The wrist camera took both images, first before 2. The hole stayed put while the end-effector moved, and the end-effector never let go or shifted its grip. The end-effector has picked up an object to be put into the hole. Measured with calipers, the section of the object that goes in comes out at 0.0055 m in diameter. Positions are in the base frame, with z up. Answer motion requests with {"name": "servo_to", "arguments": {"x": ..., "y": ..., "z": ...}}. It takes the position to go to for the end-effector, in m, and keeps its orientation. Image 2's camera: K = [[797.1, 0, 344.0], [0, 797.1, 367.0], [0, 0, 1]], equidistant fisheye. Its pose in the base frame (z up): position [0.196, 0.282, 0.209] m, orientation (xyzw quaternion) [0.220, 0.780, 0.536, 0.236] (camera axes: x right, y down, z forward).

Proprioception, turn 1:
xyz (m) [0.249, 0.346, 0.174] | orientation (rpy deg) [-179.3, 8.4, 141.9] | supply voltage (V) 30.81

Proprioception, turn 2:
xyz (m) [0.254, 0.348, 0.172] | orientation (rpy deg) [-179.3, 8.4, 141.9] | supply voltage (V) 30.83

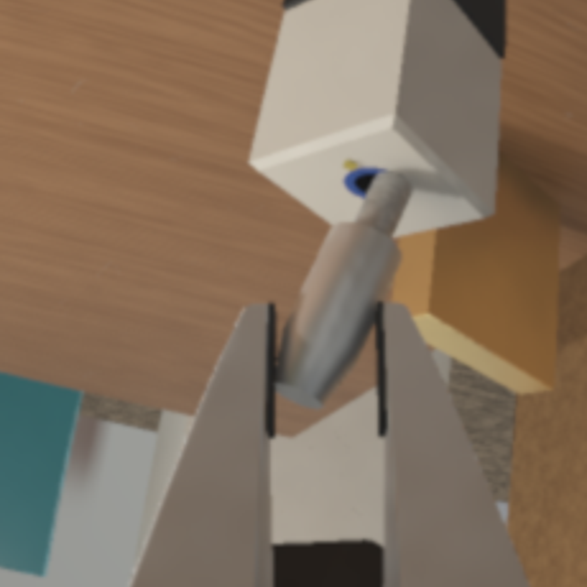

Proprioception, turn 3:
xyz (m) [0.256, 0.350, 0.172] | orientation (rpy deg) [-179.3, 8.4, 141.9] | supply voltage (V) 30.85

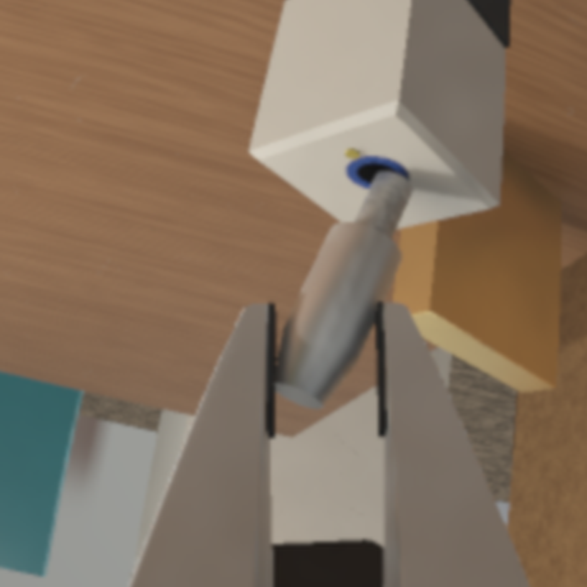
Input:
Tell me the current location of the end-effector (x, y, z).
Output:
[0.256, 0.350, 0.172]
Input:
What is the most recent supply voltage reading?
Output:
30.85 V
